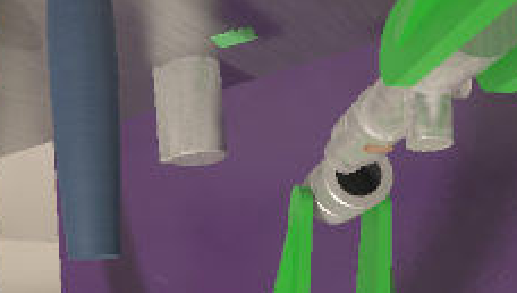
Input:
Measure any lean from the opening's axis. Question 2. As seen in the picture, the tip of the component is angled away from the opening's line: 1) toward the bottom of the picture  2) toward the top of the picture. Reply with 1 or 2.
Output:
1

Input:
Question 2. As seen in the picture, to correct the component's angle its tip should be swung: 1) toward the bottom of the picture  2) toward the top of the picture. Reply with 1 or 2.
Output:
2

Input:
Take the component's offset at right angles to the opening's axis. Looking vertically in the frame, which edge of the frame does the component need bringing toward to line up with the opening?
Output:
The bottom edge

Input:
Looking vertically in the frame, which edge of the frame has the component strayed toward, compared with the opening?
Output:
The top edge

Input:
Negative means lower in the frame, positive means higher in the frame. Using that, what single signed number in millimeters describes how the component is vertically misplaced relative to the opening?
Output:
+5 mm

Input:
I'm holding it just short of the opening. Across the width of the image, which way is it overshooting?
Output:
To the left.
